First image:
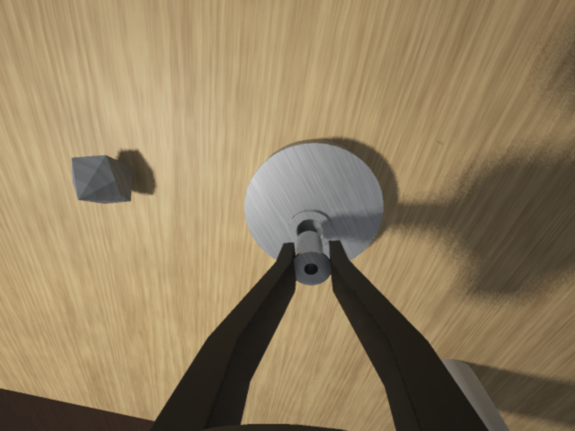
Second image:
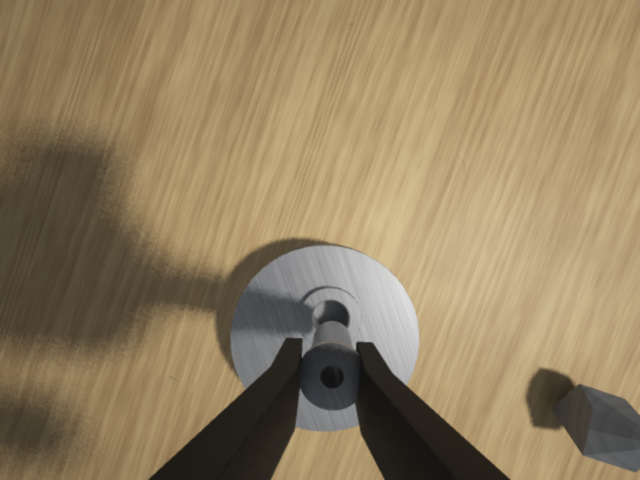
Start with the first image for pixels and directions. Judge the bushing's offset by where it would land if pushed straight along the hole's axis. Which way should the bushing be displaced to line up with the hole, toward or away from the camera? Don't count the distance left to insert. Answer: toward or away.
away
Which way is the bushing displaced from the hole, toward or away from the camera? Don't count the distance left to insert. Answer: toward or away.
toward
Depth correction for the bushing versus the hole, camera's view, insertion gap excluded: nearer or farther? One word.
farther
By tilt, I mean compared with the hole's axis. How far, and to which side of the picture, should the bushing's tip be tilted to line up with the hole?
3° to the right
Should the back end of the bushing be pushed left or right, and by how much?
Left, 3°
